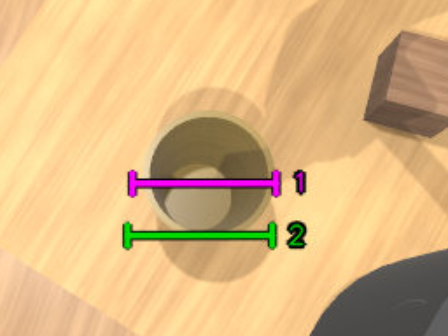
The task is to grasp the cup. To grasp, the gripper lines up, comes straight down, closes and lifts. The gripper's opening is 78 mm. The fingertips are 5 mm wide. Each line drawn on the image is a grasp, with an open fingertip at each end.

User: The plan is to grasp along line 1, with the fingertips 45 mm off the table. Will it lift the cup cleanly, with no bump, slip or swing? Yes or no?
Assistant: Yes
